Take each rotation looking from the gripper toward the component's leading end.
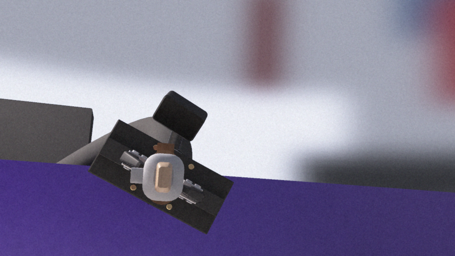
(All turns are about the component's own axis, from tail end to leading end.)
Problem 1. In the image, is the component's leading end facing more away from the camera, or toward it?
Toward
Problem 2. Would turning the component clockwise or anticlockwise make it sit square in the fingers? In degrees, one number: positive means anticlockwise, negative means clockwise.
25
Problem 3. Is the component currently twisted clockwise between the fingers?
Yes
